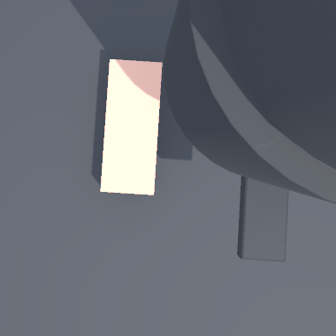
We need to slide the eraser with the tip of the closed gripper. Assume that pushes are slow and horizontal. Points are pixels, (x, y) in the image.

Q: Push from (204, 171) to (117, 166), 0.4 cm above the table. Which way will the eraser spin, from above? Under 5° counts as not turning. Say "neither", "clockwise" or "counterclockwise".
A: clockwise
